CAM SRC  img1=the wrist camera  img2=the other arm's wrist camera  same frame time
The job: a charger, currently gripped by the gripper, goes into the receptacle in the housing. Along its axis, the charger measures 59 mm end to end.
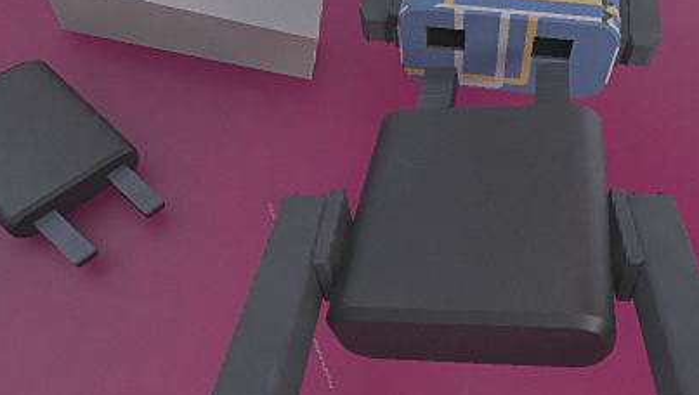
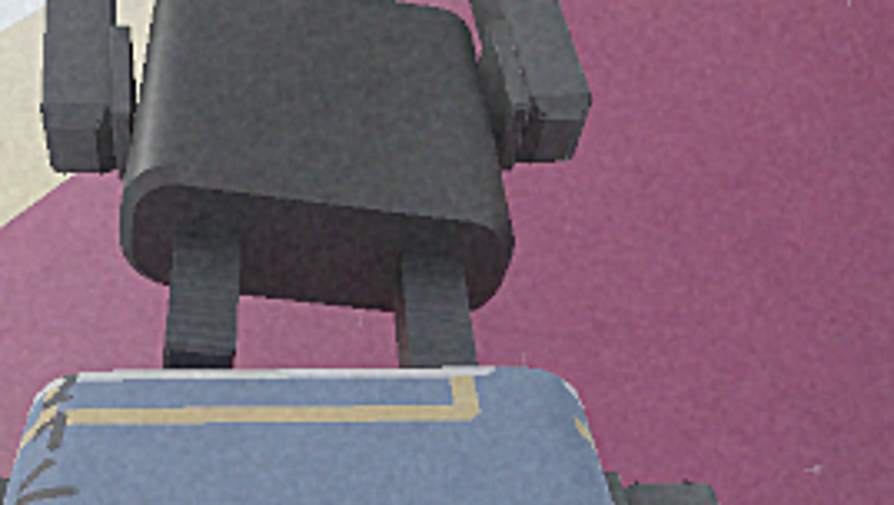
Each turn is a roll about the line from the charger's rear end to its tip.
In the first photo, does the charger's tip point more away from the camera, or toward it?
away
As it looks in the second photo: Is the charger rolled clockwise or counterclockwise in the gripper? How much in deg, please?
7° clockwise
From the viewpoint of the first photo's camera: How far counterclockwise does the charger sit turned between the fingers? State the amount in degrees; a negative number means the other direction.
+7
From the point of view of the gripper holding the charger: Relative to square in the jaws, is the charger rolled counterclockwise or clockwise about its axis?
counterclockwise
